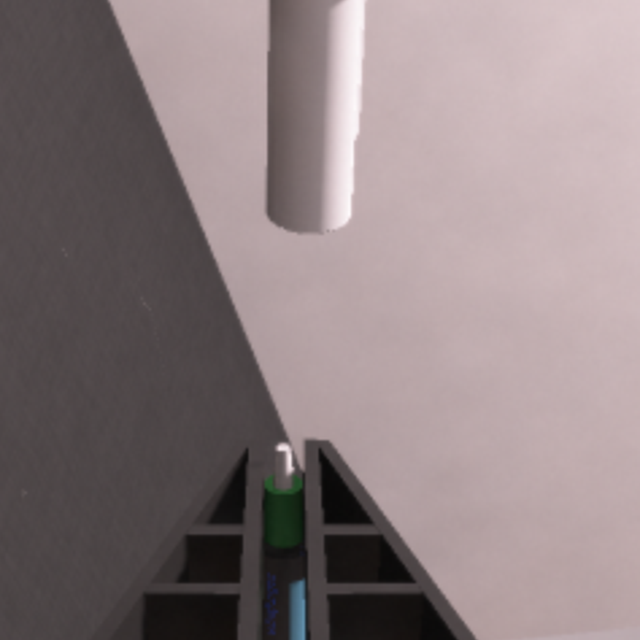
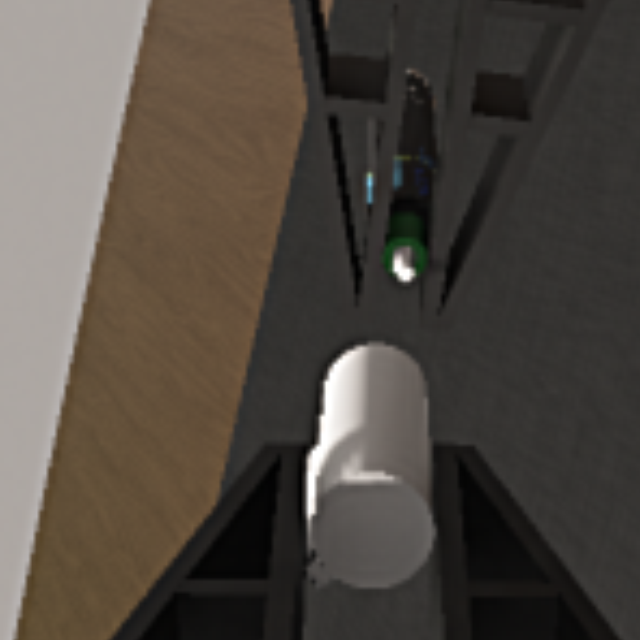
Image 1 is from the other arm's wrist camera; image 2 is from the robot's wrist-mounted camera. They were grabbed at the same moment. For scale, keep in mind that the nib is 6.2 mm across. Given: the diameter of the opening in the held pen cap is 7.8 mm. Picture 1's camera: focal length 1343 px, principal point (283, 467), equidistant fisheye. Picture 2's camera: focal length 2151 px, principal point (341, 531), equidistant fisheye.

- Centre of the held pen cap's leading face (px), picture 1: (308, 213)
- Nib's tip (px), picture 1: (283, 447)
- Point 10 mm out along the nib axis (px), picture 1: (283, 387)
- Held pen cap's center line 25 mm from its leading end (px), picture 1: (313, 37)
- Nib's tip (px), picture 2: (405, 274)
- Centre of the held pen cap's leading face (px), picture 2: (376, 391)
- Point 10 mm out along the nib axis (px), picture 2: (405, 301)
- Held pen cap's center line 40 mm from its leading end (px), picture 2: (373, 510)
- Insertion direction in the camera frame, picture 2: [0.02, -0.44, 0.90]
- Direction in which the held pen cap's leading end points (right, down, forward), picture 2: [0.02, -0.34, 0.94]
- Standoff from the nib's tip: 35 mm
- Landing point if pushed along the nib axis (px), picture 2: (377, 285)
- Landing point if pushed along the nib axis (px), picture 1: (306, 440)

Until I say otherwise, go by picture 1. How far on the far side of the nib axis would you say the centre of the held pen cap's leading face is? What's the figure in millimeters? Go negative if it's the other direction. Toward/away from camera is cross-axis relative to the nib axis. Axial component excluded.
+2

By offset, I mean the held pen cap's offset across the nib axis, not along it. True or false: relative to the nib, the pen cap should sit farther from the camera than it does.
False

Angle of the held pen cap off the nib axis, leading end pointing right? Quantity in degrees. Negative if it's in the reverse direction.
-1

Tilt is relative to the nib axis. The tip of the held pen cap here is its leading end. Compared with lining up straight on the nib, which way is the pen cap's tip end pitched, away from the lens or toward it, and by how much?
Away from the lens, 6°

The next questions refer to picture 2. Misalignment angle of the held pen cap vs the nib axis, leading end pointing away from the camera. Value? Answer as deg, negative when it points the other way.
+6
